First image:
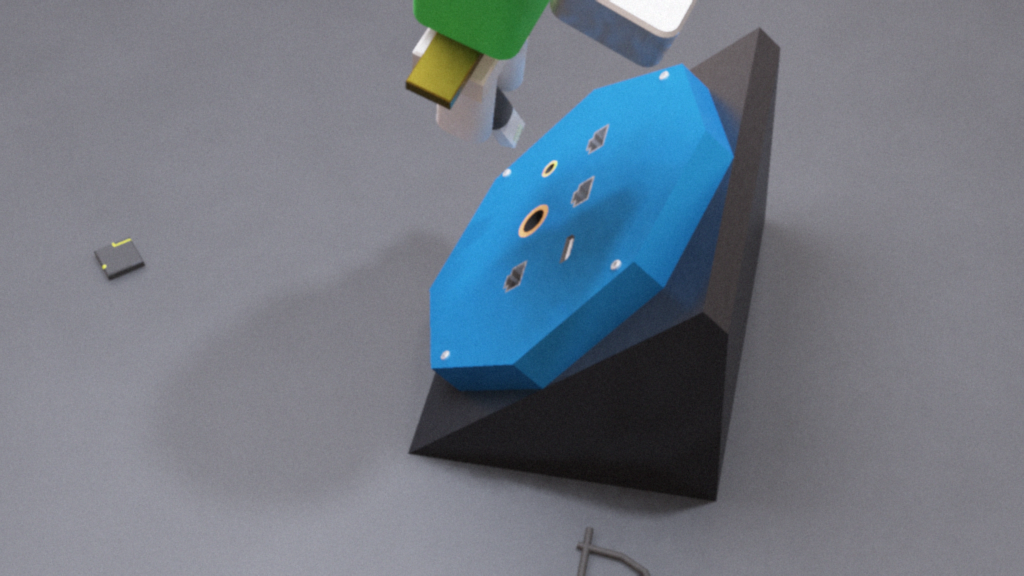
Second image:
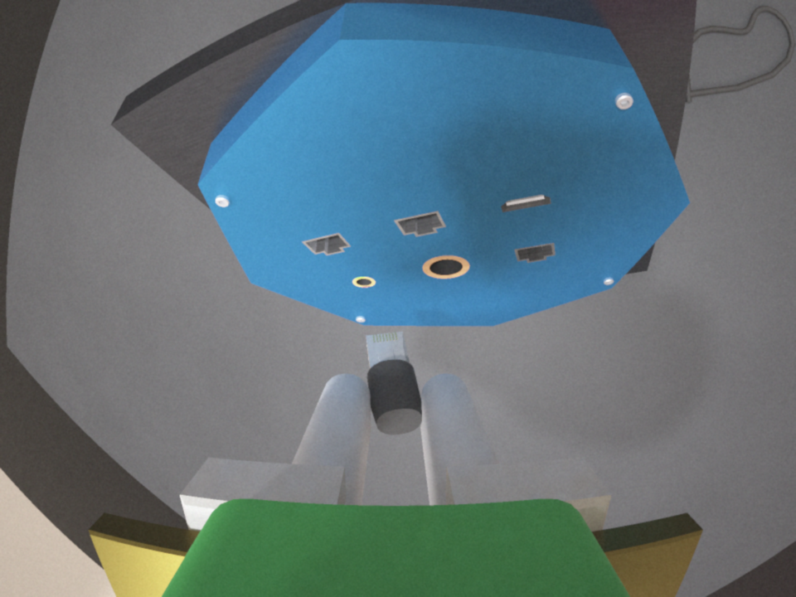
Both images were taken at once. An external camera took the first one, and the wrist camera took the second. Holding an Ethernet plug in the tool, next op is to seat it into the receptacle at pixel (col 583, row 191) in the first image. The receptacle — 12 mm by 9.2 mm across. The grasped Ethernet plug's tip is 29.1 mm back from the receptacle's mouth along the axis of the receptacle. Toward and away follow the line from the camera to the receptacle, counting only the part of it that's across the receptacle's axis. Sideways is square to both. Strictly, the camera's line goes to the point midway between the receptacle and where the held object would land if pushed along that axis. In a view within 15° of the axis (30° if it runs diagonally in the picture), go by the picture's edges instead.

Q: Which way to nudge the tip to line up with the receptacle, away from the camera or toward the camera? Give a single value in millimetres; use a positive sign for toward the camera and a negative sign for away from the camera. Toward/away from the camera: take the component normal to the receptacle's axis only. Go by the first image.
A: +25.5
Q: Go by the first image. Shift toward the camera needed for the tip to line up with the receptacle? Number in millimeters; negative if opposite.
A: +25.5
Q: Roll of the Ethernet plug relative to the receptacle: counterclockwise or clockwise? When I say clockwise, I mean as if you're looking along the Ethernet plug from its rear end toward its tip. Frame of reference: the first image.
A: clockwise
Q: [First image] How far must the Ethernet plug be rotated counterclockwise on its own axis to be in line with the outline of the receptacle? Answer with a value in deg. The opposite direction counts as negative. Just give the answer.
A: +21
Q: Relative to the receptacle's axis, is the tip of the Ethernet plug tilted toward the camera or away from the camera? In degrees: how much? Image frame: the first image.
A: away, 30°
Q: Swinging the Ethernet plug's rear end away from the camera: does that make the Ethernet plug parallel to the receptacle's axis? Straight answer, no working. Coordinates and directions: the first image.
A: yes
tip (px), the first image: [513, 135]
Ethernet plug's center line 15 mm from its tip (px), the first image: [498, 115]
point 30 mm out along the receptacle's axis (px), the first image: [531, 145]
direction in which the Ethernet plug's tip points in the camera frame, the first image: [0.39, 0.44, 0.81]
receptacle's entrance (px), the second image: [420, 223]
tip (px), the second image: [384, 340]
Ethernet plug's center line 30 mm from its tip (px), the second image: [397, 412]
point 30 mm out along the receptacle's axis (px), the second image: [423, 315]
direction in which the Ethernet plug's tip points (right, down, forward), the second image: [-0.13, -0.58, 0.80]
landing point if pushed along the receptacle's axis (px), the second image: [385, 261]
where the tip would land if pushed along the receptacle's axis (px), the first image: [562, 178]
